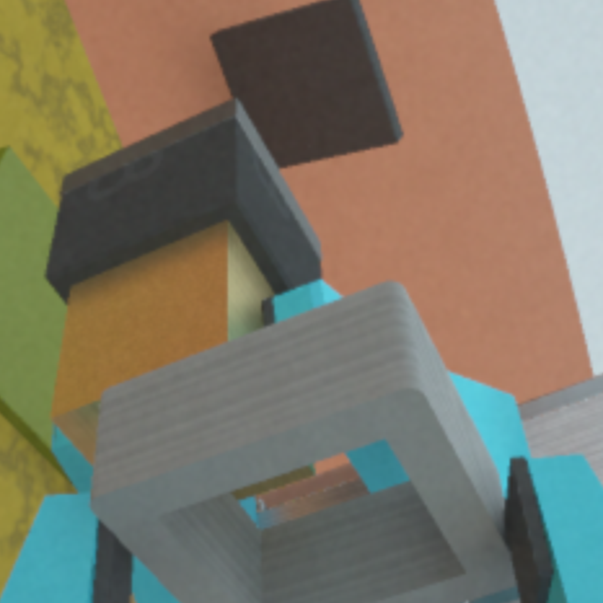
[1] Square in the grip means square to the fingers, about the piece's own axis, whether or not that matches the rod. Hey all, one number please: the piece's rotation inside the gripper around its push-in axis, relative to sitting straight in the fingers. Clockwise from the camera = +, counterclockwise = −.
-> -21°

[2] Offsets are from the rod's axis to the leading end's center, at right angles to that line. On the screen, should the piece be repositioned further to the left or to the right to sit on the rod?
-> It should be repositioned further to the left.

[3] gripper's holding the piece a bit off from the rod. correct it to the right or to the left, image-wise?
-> to the left

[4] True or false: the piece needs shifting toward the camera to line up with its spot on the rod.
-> False

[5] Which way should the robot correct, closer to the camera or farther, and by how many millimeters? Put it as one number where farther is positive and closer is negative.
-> +1.4 mm

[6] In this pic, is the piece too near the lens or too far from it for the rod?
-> Too near
